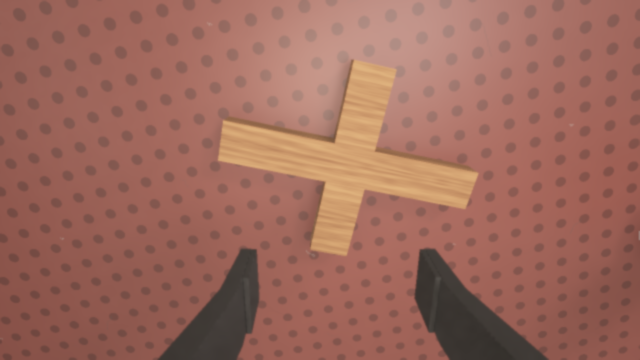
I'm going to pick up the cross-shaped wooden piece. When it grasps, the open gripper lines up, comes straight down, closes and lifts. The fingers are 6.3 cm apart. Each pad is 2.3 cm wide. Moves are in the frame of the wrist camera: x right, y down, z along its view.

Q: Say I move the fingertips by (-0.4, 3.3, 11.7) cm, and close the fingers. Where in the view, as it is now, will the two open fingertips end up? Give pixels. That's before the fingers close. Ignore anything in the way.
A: (281, 278) and (368, 278)

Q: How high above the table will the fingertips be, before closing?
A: 1.3 cm

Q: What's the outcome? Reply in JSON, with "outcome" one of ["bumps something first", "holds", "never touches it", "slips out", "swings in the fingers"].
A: {"outcome": "never touches it"}

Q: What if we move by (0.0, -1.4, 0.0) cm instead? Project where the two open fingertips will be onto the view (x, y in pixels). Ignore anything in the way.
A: (258, 238) and (416, 237)

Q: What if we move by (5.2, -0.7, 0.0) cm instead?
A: (389, 257) and (546, 257)
